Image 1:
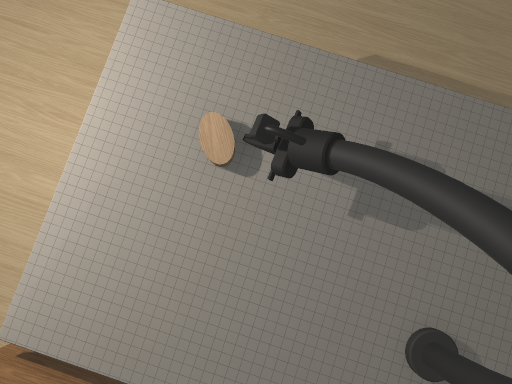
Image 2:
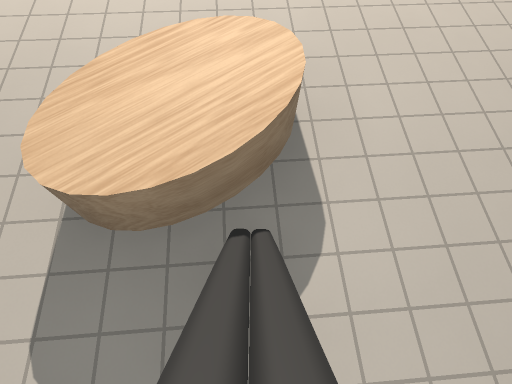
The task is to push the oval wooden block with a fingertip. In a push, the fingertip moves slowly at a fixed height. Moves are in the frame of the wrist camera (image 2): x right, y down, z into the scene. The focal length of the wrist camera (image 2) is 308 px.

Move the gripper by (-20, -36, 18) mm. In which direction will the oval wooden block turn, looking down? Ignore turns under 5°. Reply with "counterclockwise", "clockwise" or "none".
none

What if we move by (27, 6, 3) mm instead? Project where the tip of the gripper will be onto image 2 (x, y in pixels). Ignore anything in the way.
(327, 259)
